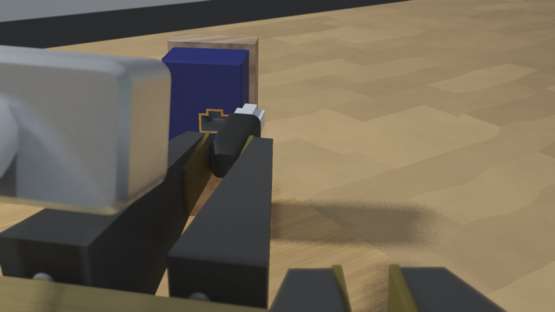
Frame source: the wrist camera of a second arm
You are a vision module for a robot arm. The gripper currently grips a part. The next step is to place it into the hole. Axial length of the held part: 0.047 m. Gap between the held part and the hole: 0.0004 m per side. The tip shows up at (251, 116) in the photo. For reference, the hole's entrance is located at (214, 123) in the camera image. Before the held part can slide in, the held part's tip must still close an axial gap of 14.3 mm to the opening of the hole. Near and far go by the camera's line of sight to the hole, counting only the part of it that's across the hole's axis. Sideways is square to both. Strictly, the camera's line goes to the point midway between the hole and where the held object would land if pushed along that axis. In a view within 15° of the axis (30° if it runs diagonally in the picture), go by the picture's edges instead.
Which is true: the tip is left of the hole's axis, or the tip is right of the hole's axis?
Right

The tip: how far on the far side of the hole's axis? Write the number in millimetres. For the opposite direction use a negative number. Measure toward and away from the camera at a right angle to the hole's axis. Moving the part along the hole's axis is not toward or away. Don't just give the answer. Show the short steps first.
Tip at (251, 116), hole at (214, 123)
Gap along the axis ≈ 14.3 mm
Pushed straight in, it lands at (254, 105)
Its miss has a component of 32.5 px toward the camera
Scale that way ≈ 2.13 px/mm
Offset = 32.5 / 2.13 = 15.3 mm
Answer: -15.3

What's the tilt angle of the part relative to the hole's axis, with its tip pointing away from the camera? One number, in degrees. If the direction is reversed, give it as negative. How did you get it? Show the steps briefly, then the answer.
If it were straight, the part would be seen about 20° from end-on
It's seen about 25° from end-on
Its back end leans 25 - 20 = 5° away from the camera, so its tip points toward the camera
Answer: -5

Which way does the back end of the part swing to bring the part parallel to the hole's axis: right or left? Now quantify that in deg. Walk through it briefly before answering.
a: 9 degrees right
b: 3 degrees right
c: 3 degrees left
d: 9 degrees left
Tip at (251, 116)
30 mm back along its center line: (235, 146)
If it were straight, that would be at (241, 143)
The difference has a component of 4.9 px left
At about 2.7 px/mm, that's 4.9 / 2.7 = 1.8 mm
Its back end leans asin(1.8 / 30) = 3° that way, so its tip points right
Answer: b
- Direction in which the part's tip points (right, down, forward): [0.17, -0.43, 0.89]
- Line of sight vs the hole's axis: 22 degrees
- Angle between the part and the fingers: 0 degrees
